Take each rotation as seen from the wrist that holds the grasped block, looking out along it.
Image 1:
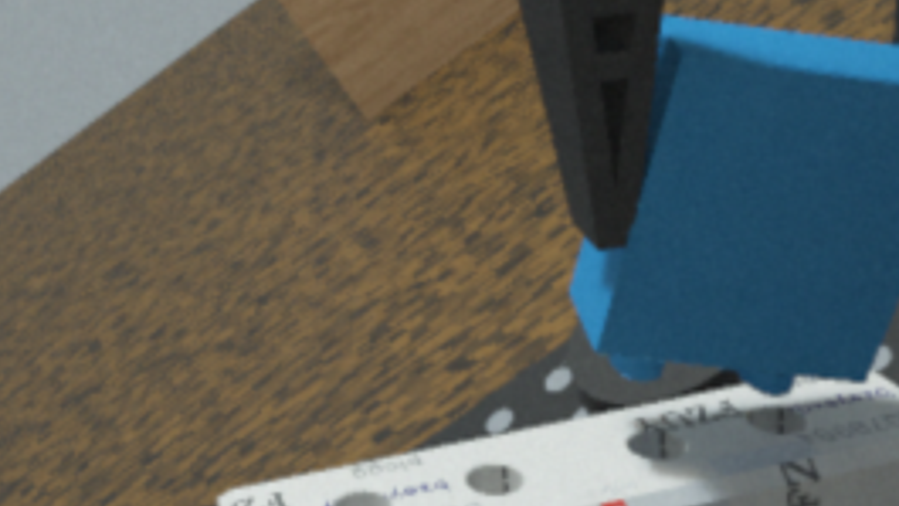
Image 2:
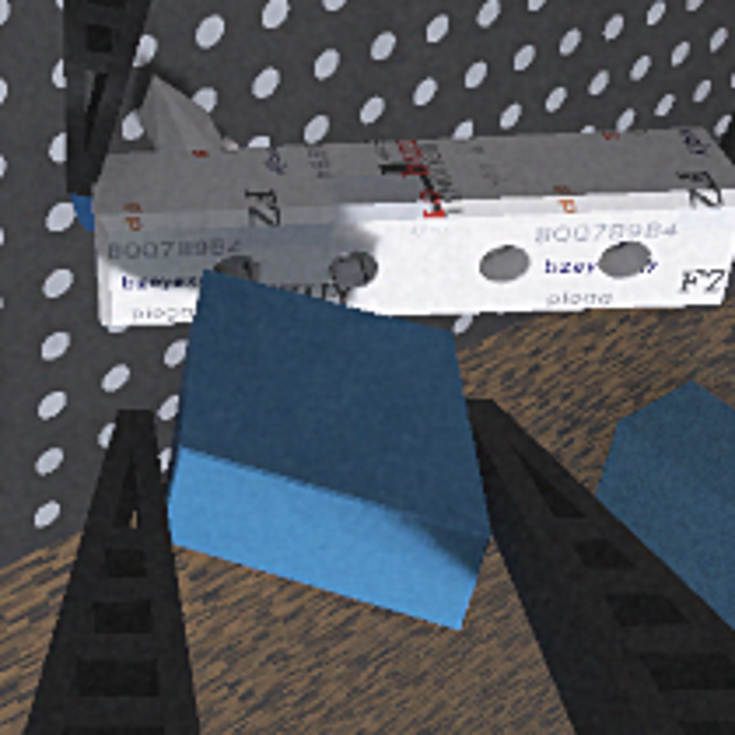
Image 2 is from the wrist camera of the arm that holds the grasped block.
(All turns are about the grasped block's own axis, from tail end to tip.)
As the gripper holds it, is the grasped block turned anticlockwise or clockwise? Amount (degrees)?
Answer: 13 degrees clockwise

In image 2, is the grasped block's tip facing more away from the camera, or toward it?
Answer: Away

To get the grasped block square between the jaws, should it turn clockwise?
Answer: No
